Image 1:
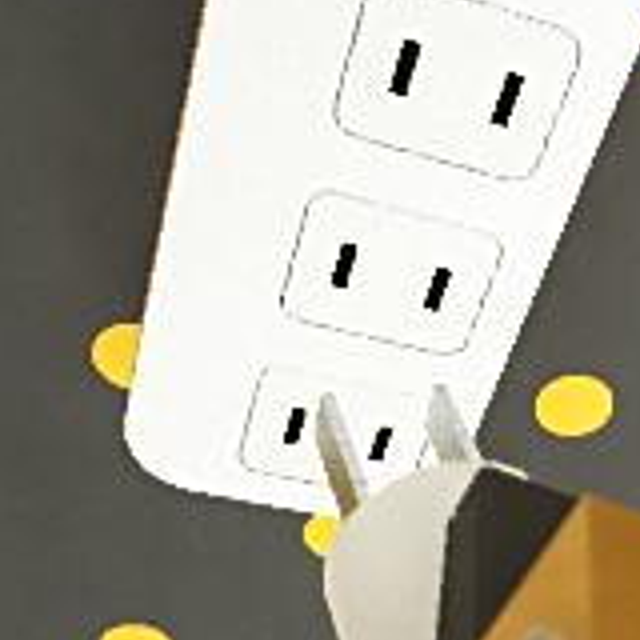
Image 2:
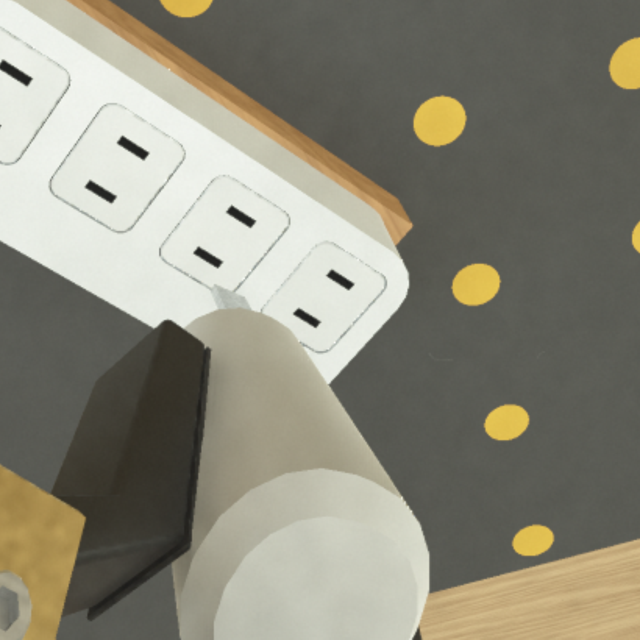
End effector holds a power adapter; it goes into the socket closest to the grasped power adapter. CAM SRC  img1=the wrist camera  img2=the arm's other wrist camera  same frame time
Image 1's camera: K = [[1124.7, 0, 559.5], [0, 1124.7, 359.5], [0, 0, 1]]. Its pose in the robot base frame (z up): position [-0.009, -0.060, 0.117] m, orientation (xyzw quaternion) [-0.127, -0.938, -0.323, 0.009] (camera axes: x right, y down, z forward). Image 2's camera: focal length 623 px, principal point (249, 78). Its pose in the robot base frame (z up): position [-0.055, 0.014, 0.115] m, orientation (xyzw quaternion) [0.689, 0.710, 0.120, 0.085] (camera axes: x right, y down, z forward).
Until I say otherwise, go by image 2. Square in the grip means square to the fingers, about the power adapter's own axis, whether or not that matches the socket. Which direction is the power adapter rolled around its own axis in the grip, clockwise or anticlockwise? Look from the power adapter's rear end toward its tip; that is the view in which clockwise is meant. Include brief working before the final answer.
Across its tip, its midline runs from (193, 362) to (229, 289)
Square in the fingers, that would run from (186, 358) to (236, 293)
So it's rolled about 13° anticlockwise
Answer: Anticlockwise
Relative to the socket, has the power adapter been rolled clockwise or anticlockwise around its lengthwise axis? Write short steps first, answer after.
Across its tip, its midline runs from (193, 362) to (229, 289)
Matched to the socket, that would run from (189, 360) to (233, 291)
So it's rolled about 7° anticlockwise
Answer: Anticlockwise
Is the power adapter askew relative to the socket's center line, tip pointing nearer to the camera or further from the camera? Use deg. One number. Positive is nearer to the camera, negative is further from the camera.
-15
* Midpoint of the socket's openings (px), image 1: (391, 278)
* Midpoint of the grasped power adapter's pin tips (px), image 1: (379, 407)
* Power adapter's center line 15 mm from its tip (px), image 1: (419, 505)
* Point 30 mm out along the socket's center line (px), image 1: (385, 424)
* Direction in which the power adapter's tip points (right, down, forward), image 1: [-0.38, -0.64, 0.67]
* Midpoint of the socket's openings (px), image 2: (224, 237)
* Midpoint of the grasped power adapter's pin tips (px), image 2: (211, 325)
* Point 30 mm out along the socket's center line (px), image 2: (225, 326)
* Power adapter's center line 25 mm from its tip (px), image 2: (238, 400)
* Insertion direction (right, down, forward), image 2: [-0.04, -0.29, 0.96]
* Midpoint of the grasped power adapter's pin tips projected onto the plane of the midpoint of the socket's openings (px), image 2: (213, 236)
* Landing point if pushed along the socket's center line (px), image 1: (385, 262)
